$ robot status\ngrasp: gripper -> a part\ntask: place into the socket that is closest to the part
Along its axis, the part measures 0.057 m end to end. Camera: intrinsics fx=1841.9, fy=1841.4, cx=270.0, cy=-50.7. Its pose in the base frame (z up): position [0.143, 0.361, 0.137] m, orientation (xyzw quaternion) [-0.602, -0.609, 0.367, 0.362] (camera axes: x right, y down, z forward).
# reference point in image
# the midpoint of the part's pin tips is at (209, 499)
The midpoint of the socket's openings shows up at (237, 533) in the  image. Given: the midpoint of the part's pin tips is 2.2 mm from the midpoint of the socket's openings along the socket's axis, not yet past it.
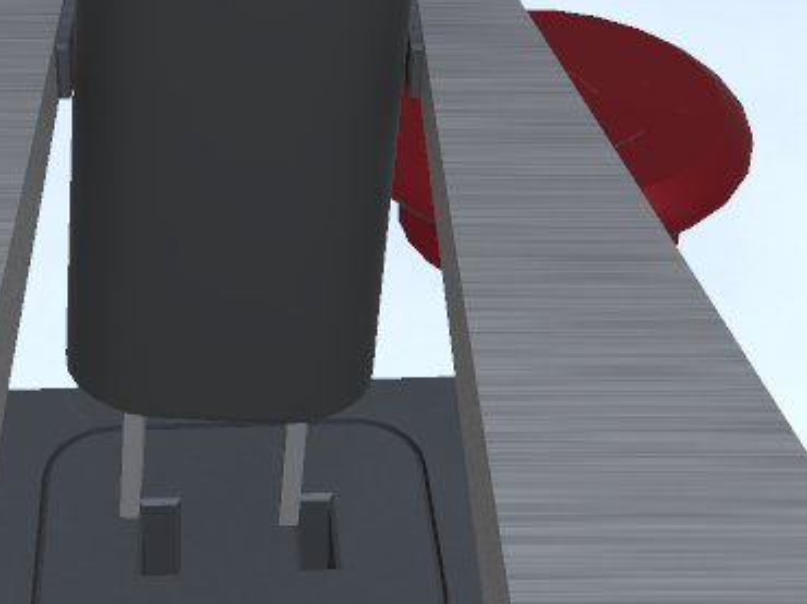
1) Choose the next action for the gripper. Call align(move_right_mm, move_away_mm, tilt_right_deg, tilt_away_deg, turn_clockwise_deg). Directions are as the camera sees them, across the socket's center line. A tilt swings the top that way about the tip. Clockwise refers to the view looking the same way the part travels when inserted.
align(2.2, -1.6, -4, -5, -3)

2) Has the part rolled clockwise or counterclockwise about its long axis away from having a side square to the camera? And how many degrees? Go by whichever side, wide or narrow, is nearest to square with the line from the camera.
0.9 degrees counterclockwise

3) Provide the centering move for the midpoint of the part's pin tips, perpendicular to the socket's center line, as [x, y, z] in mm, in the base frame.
[1.5, 2.3, 0.0]

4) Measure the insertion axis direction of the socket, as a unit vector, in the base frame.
[0.00, 0.00, -1.00]

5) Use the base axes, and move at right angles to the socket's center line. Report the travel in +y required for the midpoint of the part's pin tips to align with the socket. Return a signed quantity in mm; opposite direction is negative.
2.3

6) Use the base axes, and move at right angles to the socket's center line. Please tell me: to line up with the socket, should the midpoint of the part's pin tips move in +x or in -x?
+x
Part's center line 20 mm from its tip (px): (223, 290)
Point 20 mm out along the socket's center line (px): (235, 340)
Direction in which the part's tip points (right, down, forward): [-0.06, 0.92, 0.39]
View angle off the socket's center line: 44.5 degrees
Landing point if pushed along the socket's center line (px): (210, 519)
